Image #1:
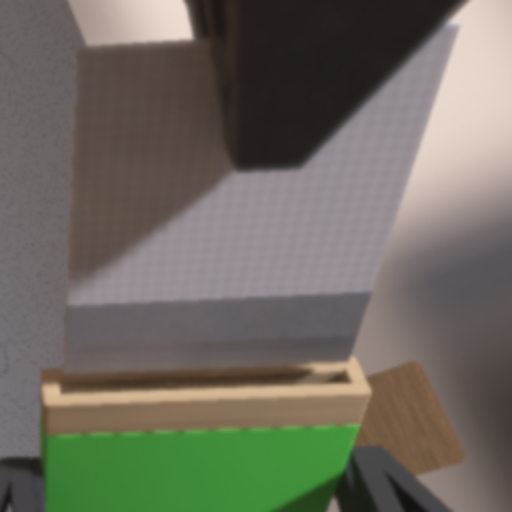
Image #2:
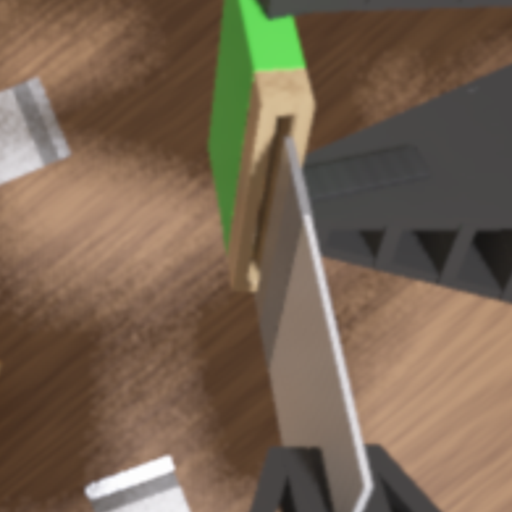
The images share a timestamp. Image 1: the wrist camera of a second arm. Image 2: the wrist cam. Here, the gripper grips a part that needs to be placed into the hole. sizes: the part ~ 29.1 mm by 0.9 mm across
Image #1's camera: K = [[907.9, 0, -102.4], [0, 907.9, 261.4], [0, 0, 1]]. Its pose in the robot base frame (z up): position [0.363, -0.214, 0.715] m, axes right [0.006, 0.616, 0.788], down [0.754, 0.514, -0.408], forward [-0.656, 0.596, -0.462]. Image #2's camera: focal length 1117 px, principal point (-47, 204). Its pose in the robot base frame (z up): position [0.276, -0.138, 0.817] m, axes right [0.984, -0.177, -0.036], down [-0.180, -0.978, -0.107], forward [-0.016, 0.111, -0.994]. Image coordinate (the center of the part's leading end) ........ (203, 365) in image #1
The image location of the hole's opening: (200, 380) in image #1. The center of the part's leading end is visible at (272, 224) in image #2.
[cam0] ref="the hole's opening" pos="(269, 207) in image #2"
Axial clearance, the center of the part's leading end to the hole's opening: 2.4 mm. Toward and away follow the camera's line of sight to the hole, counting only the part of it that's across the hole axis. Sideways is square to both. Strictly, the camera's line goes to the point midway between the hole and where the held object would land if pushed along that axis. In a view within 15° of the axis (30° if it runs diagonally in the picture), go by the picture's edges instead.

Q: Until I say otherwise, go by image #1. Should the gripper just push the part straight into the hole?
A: Yes. It's lined up and straight, so push it straight in.
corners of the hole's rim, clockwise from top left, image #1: (58, 380), (343, 369), (349, 381), (60, 392)
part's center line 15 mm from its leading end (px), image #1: (224, 256)
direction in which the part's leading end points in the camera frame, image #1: [0.09, 0.76, 0.65]
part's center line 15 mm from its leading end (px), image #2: (295, 340)
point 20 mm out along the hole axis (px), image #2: (300, 362)
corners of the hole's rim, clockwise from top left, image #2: (277, 117), (294, 116), (262, 282), (247, 283)
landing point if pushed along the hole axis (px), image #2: (269, 207)
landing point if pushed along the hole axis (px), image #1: (200, 380)
